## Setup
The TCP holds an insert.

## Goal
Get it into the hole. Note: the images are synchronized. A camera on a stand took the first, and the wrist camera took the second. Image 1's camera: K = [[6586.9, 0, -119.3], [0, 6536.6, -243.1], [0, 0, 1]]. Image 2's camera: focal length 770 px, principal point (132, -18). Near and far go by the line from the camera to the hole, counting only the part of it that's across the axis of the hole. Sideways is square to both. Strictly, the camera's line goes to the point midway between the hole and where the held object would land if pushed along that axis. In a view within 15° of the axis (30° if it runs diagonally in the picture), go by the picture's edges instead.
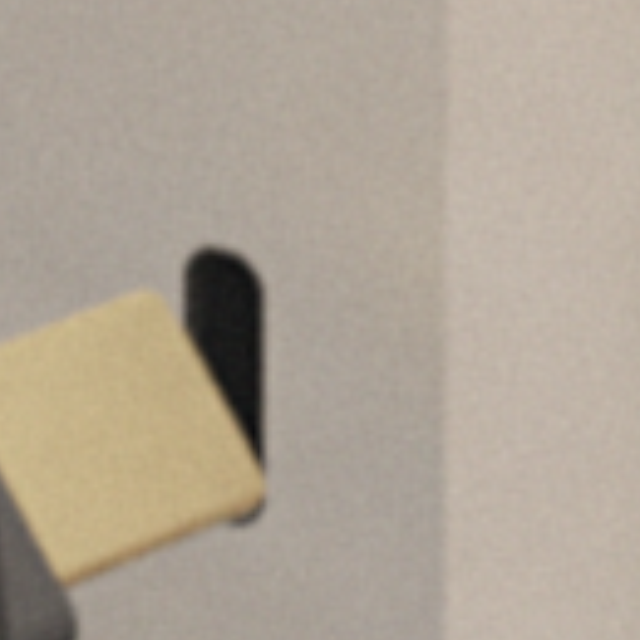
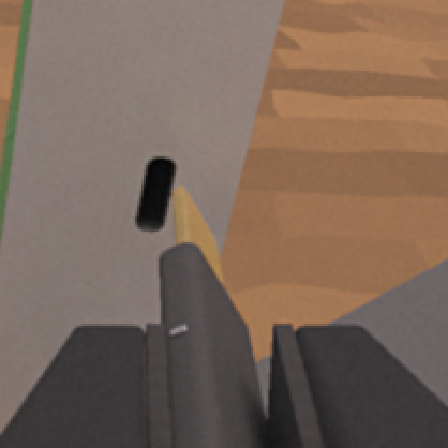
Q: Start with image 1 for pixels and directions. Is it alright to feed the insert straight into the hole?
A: No. Swing the insert's tail end 3° down in the image, pivoting on its tip. Turn it 38° clockwise, as seen from its tail end. Shift the insert 0.0057 m away from the camera. Then guide it straight in.
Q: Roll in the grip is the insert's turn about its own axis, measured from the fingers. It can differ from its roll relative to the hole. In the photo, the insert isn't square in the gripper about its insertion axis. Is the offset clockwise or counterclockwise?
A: Counterclockwise
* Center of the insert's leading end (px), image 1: (200, 399)
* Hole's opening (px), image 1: (224, 386)
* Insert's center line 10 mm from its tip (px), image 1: (69, 452)
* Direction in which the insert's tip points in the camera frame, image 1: [0.65, -0.18, 0.74]
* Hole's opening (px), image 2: (155, 195)
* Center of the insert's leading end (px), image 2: (194, 216)
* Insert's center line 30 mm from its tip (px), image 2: (213, 369)
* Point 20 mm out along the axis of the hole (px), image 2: (165, 280)
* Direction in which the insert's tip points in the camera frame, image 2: [0.00, -0.31, 0.95]
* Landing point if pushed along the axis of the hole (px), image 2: (188, 183)
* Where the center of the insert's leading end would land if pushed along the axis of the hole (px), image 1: (304, 348)
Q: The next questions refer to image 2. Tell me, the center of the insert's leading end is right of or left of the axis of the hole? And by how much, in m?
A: Right, 0.0056 m
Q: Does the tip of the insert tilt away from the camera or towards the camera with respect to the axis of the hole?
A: Away
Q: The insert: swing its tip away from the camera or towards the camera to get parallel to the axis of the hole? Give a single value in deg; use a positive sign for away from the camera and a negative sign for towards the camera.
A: -2
